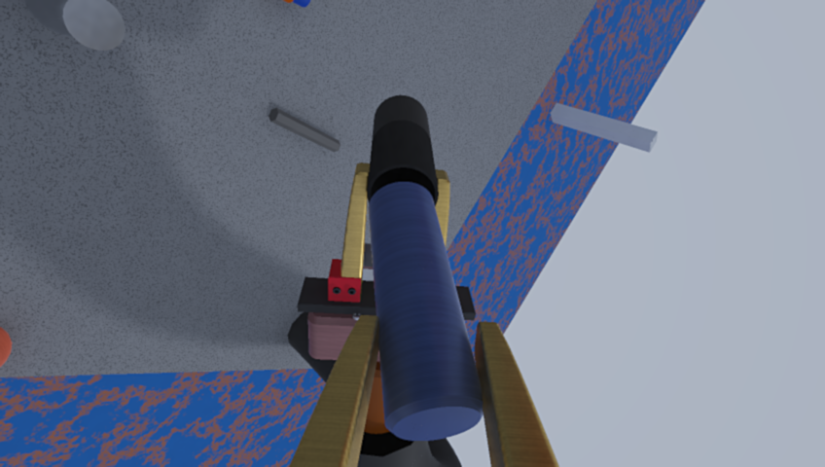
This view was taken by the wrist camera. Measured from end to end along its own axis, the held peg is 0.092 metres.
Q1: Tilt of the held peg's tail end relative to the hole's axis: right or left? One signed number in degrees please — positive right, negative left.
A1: 5
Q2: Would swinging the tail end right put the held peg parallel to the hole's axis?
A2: No
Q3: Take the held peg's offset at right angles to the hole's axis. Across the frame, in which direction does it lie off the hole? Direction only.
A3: left
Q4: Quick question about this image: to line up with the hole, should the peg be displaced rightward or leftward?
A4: It should be displaced rightward.
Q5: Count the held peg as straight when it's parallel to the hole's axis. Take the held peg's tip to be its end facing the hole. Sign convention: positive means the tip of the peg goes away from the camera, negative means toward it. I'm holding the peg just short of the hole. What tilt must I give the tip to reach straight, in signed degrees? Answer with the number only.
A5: 5
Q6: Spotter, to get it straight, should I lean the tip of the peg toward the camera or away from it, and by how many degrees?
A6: Away from the camera, 5°
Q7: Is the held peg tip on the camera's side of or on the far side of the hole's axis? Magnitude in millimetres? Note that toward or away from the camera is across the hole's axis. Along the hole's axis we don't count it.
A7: Far side, 1.8 mm
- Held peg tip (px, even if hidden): (400, 205)
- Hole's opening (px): (403, 195)
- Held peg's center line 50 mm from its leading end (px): (416, 299)
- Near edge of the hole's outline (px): (402, 167)
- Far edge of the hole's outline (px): (403, 221)
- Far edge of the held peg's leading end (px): (401, 225)
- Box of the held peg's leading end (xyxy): [372, 182, 428, 225]
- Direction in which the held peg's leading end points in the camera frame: [-0.13, -0.71, 0.69]
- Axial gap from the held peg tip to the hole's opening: 4.5 mm
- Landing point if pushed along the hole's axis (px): (400, 199)
